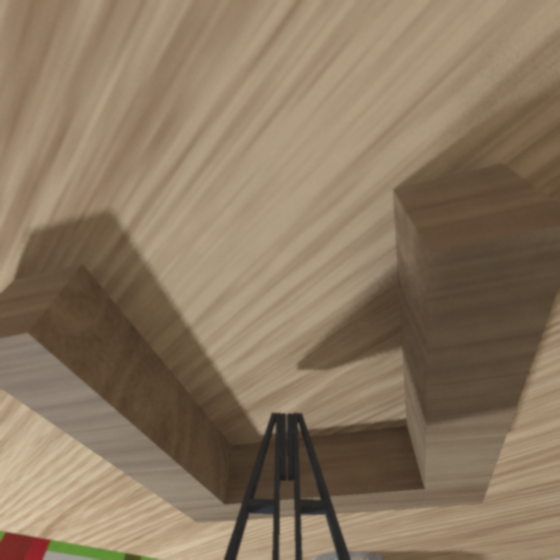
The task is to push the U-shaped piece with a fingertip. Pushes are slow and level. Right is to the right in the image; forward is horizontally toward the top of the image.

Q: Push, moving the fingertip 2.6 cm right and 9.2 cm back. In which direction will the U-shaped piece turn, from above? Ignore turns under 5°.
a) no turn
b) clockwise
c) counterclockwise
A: a

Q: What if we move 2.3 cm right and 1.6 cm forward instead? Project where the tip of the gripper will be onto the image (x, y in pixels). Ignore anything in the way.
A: (354, 393)

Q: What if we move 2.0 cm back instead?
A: (286, 439)

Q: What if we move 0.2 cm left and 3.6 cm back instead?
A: (282, 455)

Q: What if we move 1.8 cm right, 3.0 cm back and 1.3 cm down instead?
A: (324, 422)

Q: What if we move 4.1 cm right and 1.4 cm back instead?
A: (387, 433)
